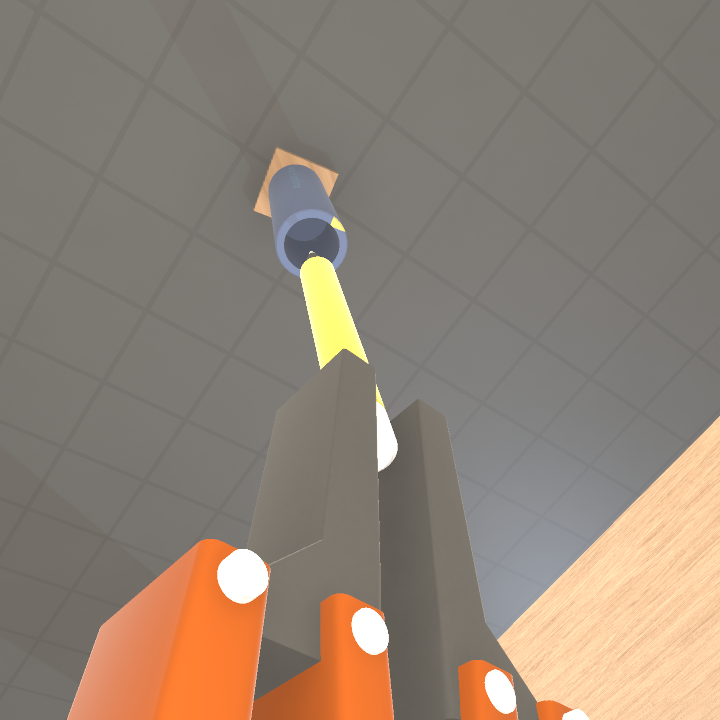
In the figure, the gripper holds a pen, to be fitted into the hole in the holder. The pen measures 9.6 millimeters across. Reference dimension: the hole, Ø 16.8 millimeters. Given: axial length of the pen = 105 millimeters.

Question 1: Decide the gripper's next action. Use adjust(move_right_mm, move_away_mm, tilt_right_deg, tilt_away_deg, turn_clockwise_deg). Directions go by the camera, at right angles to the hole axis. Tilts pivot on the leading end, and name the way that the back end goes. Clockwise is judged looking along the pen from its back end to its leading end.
adjust(0.8, -2.0, 0, 0, 0)

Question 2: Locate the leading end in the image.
(311, 252)

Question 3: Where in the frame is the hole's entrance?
(311, 245)

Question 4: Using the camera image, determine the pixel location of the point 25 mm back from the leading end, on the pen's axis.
(319, 280)

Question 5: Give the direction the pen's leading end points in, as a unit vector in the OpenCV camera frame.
[-0.16, -0.45, 0.88]

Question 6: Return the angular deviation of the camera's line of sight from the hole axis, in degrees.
18

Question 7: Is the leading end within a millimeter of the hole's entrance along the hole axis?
Yes

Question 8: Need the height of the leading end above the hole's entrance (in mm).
0

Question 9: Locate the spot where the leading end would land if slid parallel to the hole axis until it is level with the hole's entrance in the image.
(311, 252)

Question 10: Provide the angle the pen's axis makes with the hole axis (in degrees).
0
